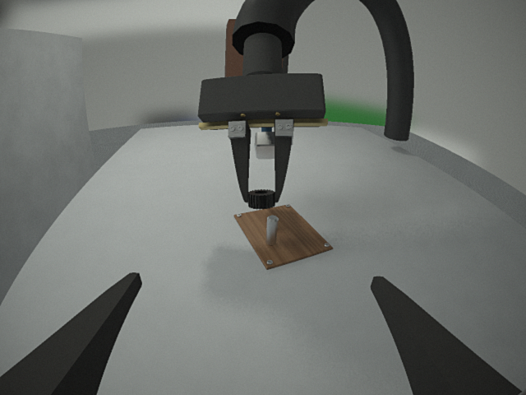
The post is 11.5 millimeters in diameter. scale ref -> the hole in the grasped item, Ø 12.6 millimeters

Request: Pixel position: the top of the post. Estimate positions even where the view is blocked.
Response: (272, 217)
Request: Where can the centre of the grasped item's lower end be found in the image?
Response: (261, 205)
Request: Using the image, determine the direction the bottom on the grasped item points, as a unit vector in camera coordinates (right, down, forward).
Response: [0.03, 0.97, 0.25]
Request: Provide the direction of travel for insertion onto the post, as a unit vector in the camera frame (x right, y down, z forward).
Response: [-0.05, 0.88, 0.48]
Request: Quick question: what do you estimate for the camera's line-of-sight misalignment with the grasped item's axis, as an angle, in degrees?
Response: 74
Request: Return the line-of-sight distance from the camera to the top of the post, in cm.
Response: 24.7 cm
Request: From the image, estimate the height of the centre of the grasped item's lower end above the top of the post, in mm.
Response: 13
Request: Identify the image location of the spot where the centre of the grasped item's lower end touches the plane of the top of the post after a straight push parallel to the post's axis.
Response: (261, 216)
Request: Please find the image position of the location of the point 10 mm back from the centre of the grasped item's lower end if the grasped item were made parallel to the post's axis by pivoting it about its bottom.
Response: (262, 196)
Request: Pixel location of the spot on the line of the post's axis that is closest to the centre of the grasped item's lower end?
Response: (273, 206)
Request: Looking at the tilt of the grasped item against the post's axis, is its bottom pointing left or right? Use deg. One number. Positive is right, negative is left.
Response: 5
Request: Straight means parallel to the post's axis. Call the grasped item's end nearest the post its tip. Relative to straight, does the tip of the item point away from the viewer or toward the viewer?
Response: toward
